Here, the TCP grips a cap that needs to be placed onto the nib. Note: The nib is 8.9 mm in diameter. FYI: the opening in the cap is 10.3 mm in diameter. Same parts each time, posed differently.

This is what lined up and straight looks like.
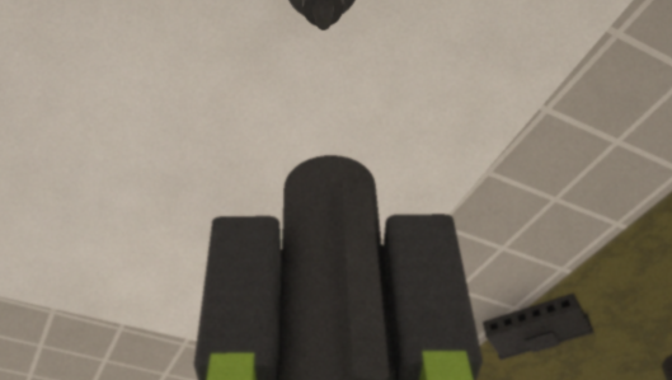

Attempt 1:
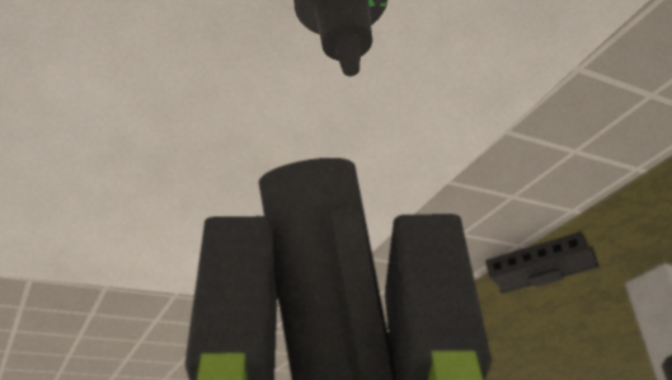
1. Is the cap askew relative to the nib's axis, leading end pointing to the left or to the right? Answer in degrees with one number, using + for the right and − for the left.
-4
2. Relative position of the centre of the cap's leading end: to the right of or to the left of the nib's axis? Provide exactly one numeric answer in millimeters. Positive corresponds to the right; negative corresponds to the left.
-8.2
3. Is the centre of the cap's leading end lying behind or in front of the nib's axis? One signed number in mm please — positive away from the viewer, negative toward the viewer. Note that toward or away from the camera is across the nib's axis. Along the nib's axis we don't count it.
-1.0
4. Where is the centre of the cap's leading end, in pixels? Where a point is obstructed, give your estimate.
(306, 172)

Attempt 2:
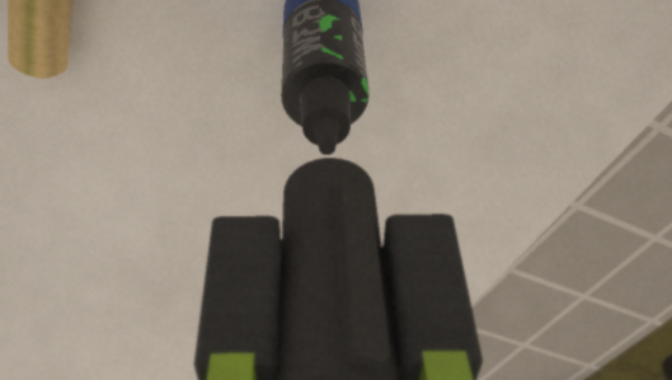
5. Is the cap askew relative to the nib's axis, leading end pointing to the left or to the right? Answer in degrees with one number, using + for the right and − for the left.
0
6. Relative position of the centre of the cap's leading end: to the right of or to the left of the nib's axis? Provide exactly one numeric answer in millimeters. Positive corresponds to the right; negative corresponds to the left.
0.0
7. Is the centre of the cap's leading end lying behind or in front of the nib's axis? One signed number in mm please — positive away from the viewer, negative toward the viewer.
0.5
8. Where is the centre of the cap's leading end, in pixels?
(328, 193)

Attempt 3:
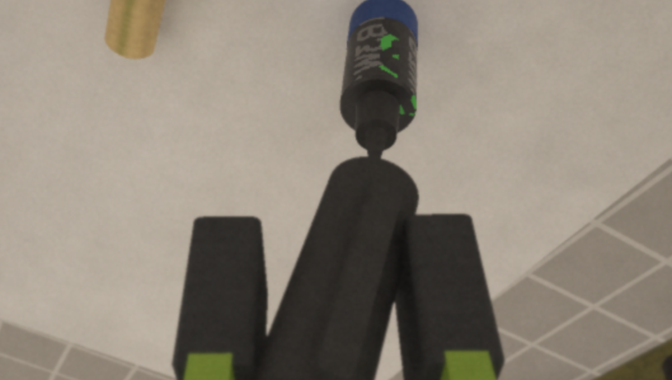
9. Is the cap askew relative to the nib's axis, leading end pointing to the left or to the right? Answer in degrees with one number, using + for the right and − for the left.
10
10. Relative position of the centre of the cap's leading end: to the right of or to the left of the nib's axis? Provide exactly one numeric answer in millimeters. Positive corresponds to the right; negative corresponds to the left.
0.2
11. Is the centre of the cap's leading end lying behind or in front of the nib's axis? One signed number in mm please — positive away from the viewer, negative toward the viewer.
-13.1
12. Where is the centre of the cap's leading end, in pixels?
(373, 191)

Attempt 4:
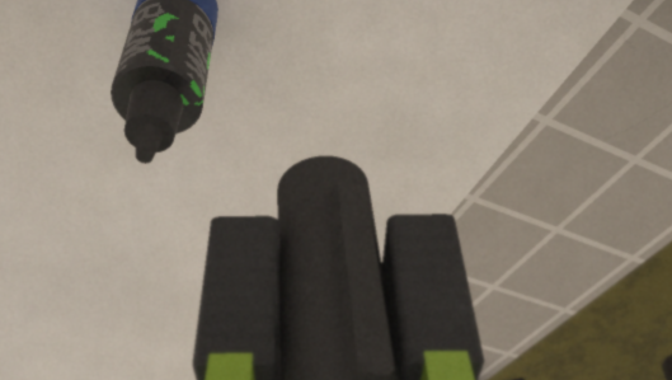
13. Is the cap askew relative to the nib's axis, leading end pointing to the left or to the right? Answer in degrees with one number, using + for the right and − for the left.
-2
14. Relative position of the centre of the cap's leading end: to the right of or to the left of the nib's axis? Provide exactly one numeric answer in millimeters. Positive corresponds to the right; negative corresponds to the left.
27.2
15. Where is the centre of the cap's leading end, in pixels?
(322, 189)

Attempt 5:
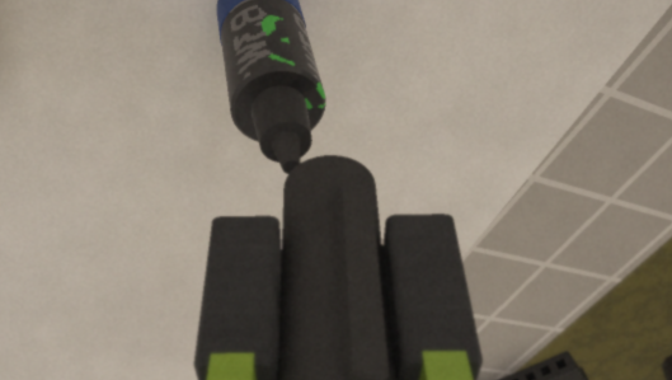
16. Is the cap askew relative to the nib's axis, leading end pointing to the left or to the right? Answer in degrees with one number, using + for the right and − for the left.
9
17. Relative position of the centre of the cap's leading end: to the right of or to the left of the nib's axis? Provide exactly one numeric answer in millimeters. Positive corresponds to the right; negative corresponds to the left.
4.8
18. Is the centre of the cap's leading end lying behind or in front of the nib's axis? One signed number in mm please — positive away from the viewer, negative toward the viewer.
4.1
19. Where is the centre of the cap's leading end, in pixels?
(329, 188)

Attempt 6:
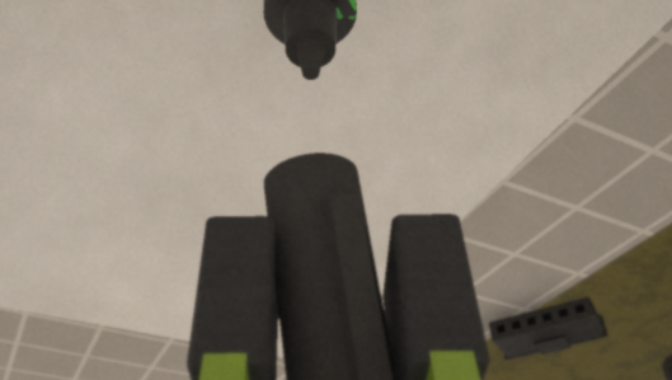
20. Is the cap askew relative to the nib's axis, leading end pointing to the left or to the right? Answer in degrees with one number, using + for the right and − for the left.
-7
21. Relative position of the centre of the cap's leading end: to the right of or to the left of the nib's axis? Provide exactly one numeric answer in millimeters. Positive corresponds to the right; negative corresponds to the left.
-0.2
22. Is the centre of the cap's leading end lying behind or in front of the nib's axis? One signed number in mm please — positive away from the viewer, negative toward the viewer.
4.7
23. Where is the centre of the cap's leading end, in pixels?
(310, 177)
